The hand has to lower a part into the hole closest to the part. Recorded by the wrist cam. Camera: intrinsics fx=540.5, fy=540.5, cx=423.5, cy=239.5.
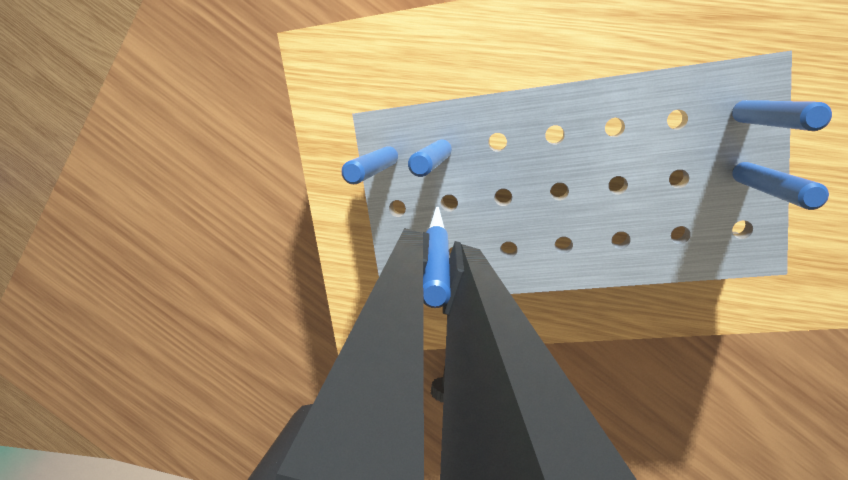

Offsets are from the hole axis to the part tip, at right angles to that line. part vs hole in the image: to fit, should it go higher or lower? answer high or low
high

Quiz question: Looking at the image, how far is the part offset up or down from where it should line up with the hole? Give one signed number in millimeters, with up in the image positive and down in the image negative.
-2.2 mm

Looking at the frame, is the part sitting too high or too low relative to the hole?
Too low

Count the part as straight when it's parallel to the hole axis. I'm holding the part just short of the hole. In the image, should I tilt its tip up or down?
Down

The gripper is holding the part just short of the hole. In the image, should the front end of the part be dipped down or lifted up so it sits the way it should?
down

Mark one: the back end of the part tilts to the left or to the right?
right

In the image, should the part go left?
No

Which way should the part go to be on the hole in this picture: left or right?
right

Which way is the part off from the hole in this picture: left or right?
left
